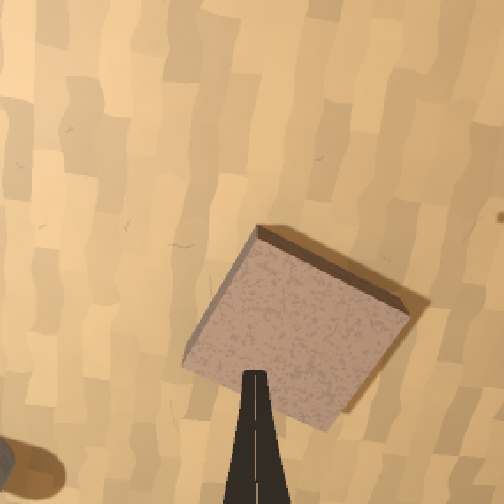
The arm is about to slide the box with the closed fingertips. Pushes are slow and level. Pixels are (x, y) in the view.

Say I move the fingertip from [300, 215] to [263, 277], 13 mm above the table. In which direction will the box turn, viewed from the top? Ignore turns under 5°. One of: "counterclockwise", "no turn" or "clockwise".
counterclockwise
